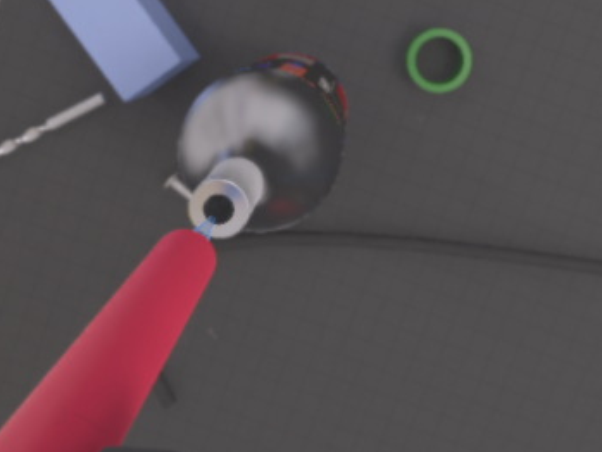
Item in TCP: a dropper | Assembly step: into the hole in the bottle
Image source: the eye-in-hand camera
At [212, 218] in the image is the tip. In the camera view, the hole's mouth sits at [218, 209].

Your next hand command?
It's lined up and straight, so push it straight in.
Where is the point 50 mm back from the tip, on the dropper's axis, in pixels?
[119, 355]
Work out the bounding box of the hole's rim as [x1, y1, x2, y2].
[202, 193, 234, 224]
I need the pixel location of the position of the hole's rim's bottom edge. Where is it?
[218, 224]
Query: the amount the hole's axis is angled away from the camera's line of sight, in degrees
23 degrees
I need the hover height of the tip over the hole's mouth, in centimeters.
0.67 cm
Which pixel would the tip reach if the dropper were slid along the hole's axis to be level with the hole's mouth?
[219, 208]
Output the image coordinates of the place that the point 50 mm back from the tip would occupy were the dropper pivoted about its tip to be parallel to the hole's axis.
[116, 352]
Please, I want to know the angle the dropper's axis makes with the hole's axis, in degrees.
1 degree
